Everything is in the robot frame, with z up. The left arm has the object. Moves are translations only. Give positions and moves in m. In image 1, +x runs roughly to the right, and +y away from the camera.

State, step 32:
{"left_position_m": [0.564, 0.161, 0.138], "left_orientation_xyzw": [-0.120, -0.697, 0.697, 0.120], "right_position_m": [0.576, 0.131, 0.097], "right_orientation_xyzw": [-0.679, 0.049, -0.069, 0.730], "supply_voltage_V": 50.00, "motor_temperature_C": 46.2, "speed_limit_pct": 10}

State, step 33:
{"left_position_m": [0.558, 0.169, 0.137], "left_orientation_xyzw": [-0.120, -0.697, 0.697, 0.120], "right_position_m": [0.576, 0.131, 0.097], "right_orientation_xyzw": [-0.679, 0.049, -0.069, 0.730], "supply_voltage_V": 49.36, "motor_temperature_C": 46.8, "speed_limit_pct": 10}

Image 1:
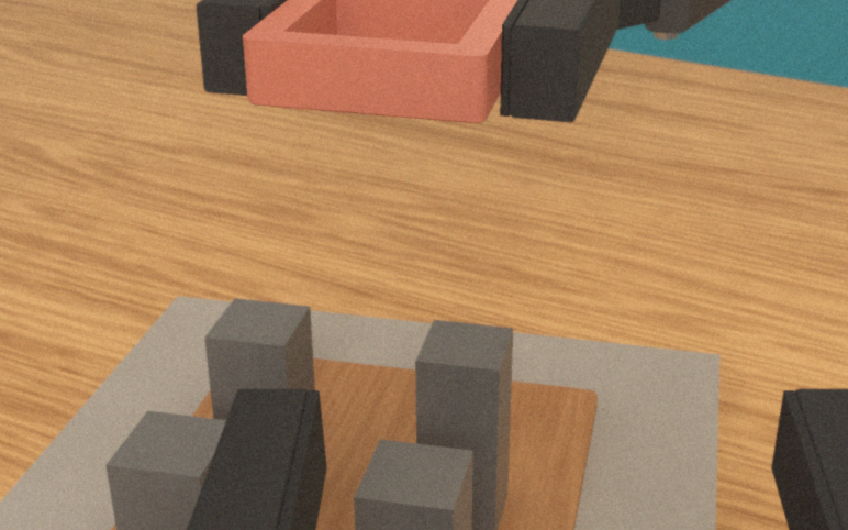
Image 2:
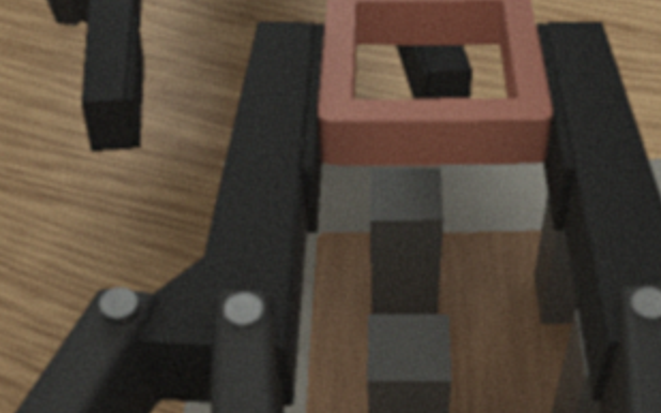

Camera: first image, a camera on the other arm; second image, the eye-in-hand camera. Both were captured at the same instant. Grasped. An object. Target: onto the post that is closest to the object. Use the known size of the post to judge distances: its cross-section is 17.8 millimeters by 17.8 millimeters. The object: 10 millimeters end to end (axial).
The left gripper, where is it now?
[0.558, 0.169, 0.137]
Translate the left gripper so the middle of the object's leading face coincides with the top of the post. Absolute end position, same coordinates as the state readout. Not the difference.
[0.560, 0.168, 0.063]
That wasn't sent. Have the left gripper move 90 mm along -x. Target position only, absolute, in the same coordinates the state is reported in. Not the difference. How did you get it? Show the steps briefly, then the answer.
Now at [0.558, 0.169, 0.137]
Move by [-0.090, 0.000, 0.000]
x: 0.558 - 0.090 = 0.468
y: 0.169 + 0.000 = 0.169
z: 0.137 + 0.000 = 0.137
Answer: [0.468, 0.169, 0.137]
